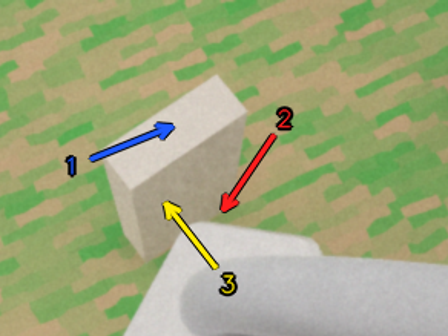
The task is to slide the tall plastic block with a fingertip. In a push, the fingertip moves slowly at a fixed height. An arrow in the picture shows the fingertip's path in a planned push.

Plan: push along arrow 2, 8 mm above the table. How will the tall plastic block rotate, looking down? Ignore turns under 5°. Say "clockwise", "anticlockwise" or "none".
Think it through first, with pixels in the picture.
The push goes from (273, 136) to (223, 209).
In the picture, it goes mostly down.
The center of mass is at (176, 181). Projected to the push's height, it's at (178, 212).
The push's line passes right of the center of mass.
Pushing down, right of the center of mass, turns it clockwise.
Answer: clockwise
